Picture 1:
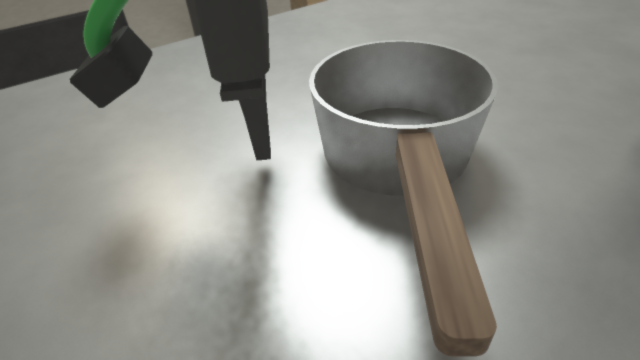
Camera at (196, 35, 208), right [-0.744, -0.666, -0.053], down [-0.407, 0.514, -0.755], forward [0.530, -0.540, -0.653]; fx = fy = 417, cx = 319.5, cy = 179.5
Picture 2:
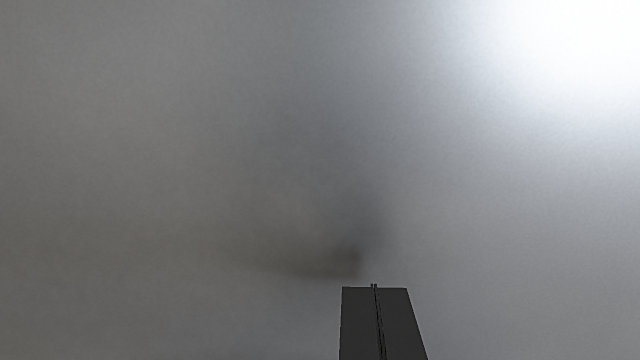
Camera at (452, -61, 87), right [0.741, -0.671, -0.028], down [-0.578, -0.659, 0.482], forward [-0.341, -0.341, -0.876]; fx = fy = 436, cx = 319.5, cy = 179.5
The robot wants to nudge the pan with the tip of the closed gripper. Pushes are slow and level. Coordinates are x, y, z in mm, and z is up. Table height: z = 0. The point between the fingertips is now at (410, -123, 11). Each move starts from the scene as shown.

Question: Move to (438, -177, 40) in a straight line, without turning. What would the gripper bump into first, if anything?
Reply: Nothing

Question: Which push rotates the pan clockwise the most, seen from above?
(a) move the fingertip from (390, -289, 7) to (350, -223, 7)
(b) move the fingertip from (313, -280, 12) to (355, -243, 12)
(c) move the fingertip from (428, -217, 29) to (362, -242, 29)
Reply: (c)

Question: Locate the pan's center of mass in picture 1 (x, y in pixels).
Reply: (398, 128)

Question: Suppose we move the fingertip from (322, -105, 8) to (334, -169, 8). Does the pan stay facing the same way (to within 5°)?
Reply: Yes

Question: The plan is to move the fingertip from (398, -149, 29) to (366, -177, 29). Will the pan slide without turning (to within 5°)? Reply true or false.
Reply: true

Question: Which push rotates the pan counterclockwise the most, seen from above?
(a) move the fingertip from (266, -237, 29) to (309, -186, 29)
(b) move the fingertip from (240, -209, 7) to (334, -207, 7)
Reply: (b)

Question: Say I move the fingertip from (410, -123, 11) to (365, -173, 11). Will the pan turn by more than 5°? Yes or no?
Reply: No

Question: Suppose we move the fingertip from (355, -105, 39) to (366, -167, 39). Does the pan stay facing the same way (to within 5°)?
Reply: No.

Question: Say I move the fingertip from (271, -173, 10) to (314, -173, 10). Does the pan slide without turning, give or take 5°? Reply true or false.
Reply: false

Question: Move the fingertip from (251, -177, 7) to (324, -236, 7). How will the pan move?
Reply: It slides, and turns counterclockwise by about 40° (seen from above).
